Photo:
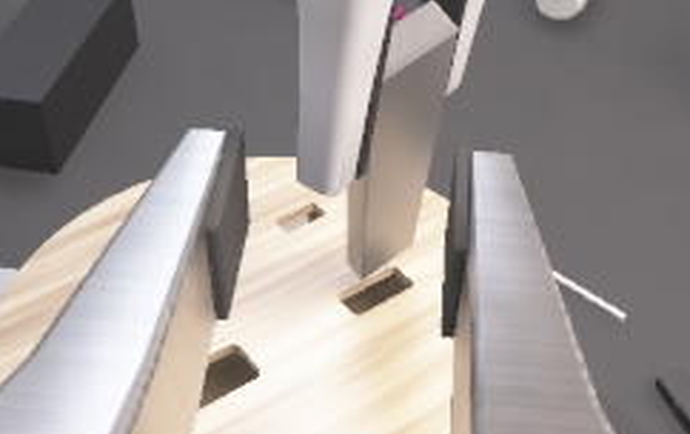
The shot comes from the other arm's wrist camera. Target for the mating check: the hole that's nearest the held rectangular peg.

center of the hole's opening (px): (375, 290)
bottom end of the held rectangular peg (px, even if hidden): (380, 253)
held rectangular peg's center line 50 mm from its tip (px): (391, 151)
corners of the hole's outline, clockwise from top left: (334, 295), (394, 264), (416, 284), (356, 317)
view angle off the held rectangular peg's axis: 17°
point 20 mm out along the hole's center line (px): (377, 213)
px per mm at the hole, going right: 5.2
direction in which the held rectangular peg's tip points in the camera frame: [-0.02, 0.31, 0.95]
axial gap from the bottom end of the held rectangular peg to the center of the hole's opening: 5.2 mm
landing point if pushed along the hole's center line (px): (379, 272)
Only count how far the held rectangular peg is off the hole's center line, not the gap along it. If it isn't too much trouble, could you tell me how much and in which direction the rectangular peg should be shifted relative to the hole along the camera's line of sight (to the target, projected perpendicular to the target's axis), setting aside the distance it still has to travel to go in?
4.8 mm toward the camera
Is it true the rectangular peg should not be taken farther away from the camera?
Yes
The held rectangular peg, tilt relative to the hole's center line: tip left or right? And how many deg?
left, 1°
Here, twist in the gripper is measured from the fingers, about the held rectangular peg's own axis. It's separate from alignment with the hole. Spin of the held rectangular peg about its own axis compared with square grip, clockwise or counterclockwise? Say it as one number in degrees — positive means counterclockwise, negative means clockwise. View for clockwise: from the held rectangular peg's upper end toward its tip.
-19
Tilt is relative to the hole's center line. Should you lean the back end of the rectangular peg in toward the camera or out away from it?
away
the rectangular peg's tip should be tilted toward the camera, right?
yes
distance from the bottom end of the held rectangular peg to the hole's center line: 4.9 mm
